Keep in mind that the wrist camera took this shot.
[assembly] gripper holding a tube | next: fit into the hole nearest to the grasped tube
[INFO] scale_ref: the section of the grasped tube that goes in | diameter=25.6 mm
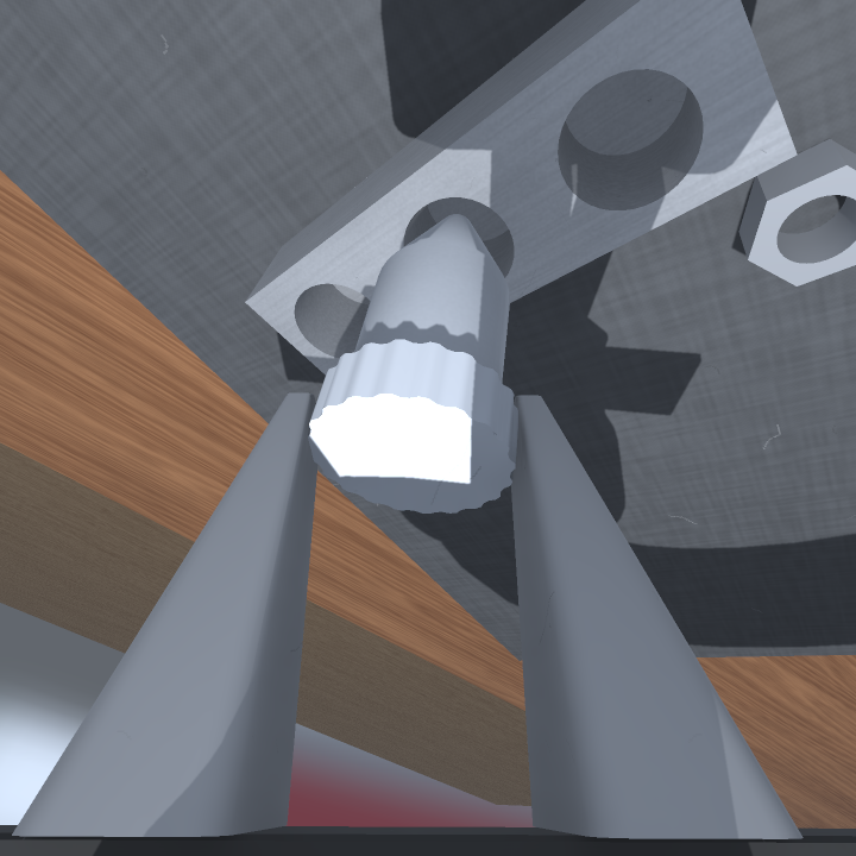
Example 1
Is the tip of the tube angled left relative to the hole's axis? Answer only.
Yes
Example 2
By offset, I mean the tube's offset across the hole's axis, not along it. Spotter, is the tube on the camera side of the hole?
Yes
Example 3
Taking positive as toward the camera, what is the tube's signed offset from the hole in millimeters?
+9.4 mm
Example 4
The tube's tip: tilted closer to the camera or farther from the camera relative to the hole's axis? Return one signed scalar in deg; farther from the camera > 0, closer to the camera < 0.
-4
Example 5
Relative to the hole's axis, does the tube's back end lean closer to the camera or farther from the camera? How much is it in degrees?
4 deg farther
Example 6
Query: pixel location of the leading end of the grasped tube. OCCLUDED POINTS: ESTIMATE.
[456, 227]
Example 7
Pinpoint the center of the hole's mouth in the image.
[457, 251]
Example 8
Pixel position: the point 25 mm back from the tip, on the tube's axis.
[440, 305]
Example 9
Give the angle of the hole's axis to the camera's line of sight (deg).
32
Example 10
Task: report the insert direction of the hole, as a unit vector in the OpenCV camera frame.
[0.20, -0.74, 0.65]
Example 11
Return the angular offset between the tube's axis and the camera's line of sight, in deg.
34
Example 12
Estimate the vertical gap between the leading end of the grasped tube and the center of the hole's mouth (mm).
6.2
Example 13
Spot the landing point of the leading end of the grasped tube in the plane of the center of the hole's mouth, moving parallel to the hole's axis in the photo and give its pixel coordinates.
[461, 213]
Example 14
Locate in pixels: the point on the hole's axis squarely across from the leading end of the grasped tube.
[453, 265]
